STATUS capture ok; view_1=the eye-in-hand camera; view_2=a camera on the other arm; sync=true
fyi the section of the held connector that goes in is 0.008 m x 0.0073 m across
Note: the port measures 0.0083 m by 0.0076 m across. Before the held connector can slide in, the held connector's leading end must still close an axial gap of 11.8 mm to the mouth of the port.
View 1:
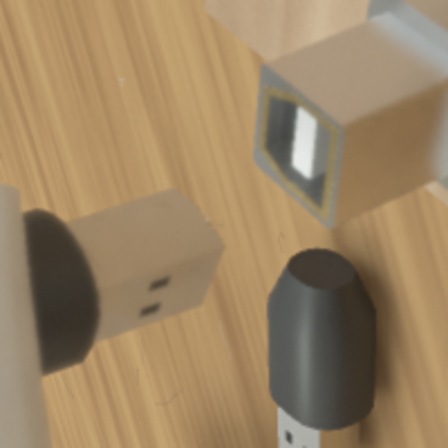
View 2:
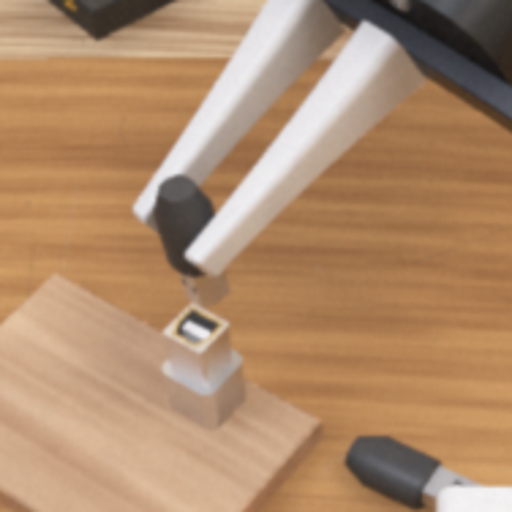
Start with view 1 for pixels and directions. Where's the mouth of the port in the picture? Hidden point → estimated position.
[296, 146]
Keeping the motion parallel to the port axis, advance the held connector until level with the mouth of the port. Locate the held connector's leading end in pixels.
[308, 189]
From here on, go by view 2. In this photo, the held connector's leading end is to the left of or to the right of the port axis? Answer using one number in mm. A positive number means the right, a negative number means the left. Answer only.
3.7
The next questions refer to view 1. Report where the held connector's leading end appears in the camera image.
[191, 241]
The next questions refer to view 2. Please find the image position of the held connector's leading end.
[207, 293]
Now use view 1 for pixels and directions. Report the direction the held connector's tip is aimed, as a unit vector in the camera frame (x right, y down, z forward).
[0.91, -0.26, 0.32]
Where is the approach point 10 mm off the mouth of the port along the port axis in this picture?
[196, 189]
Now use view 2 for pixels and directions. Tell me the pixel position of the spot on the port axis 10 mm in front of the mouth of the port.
[191, 298]
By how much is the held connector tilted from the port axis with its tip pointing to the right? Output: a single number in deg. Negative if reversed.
5
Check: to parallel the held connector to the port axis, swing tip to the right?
no
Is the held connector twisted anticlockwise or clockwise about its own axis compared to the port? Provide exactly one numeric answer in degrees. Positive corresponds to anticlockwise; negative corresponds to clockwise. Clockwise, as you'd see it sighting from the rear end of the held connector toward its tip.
-12
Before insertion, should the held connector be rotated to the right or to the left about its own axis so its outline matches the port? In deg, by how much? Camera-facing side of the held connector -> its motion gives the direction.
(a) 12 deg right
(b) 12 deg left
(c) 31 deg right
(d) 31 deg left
a
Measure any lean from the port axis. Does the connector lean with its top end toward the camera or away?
away
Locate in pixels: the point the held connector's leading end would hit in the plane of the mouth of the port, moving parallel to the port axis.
[212, 328]
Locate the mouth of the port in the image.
[195, 327]
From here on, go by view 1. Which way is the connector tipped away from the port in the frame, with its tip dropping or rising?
dropping
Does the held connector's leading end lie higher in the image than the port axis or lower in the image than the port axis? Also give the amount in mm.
lower, 3.6 mm
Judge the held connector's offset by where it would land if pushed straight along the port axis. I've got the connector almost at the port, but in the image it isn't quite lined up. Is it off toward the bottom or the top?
bottom
